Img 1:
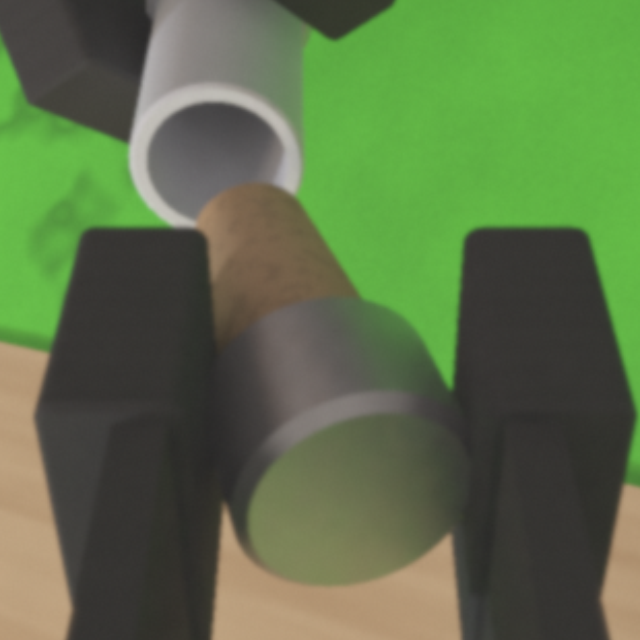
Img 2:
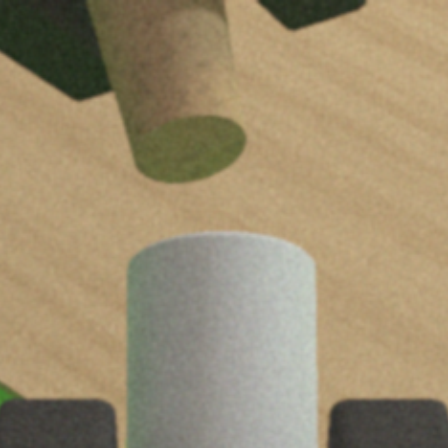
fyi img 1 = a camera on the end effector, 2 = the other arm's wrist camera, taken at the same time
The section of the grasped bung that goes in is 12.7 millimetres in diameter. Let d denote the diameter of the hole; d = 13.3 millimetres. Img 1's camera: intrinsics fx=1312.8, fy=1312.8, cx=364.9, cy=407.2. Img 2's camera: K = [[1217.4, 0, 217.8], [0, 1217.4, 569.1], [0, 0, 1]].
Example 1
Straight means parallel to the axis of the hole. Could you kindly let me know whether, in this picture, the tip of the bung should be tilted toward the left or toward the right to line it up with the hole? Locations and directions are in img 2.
The tip should be tilted toward the left.

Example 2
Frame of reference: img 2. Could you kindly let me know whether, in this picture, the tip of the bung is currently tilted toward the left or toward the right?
The tip is tilted toward the right.

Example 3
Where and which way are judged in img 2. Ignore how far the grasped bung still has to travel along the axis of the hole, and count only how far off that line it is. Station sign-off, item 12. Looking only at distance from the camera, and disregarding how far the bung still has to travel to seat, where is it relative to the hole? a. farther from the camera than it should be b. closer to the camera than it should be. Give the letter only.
a

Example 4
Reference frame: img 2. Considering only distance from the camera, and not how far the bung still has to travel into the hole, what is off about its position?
It is too far from the camera

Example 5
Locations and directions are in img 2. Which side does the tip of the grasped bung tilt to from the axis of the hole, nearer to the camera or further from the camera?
nearer

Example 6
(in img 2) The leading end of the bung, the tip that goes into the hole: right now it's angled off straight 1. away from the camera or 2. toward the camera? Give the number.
2

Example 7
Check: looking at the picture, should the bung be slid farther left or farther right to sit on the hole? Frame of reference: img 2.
Farther right
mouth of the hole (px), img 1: x=217, y=165
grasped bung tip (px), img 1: x=251, y=234
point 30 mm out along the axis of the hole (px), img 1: x=199, y=361
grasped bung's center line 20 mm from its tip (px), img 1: x=307, y=370
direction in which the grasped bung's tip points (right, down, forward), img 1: [-0.28, -0.62, 0.74]
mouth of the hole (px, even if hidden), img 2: x=220, y=266
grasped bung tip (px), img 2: x=190, y=150
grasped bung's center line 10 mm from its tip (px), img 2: x=169, y=56
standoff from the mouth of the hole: 11.6 mm
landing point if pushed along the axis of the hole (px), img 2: x=190, y=275
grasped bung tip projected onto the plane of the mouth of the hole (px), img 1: x=254, y=168
